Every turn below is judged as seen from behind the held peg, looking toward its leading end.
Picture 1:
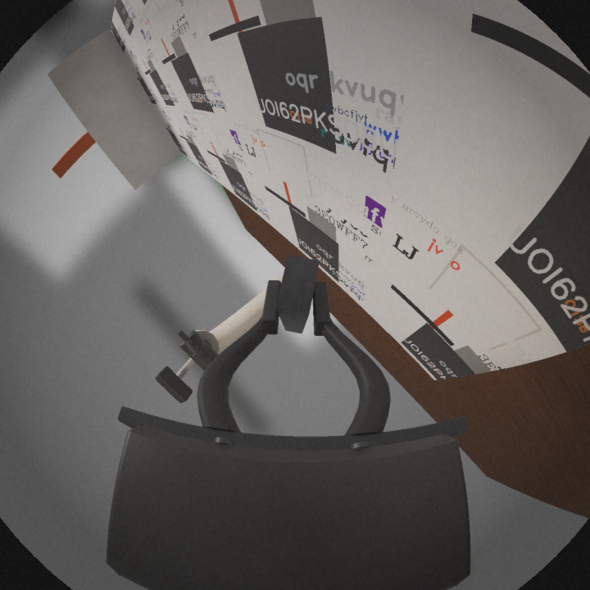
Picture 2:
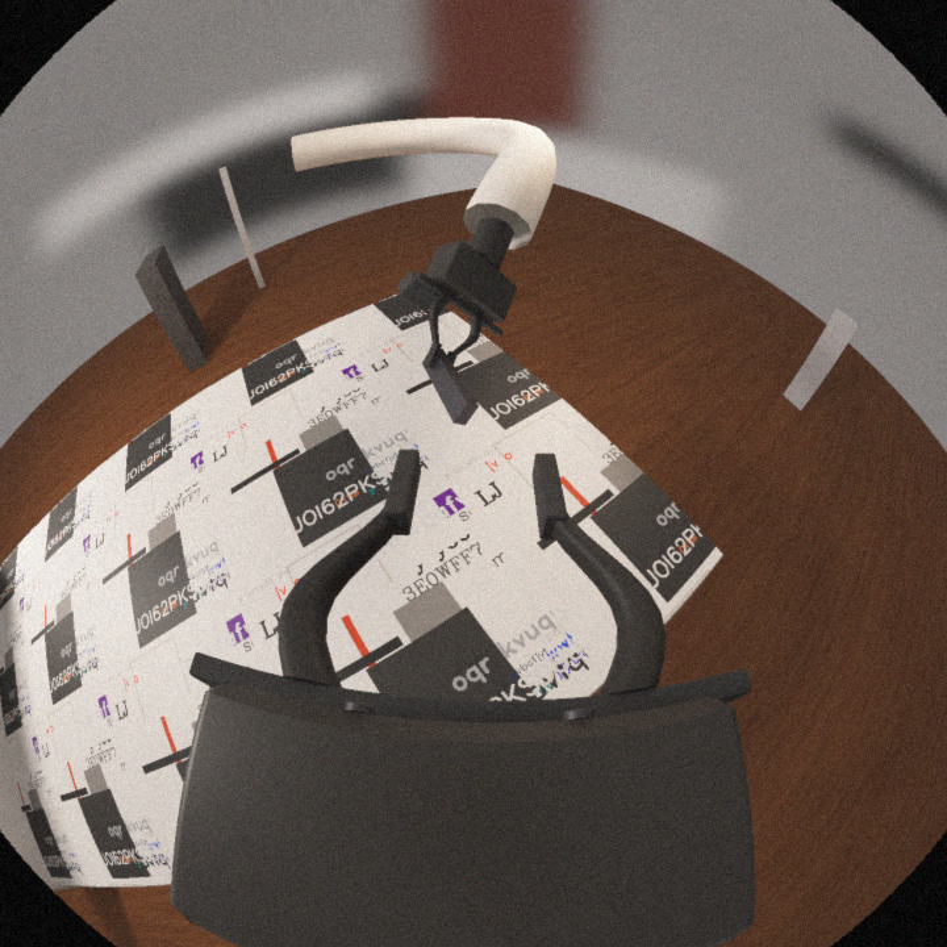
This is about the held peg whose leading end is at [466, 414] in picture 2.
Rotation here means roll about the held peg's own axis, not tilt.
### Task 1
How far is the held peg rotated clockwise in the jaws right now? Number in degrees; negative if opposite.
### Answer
10
